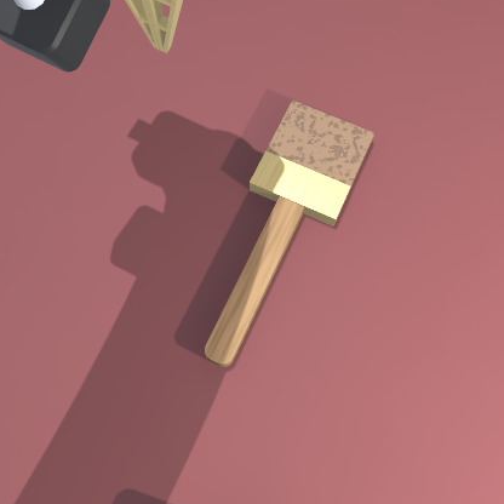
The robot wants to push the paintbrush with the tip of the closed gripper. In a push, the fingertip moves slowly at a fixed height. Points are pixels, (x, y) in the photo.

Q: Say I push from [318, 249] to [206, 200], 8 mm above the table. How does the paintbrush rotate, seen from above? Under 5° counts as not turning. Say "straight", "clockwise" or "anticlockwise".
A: clockwise

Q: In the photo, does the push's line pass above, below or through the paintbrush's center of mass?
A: Below it

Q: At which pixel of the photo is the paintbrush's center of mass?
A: [293, 201]

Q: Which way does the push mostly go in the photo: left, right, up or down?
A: left
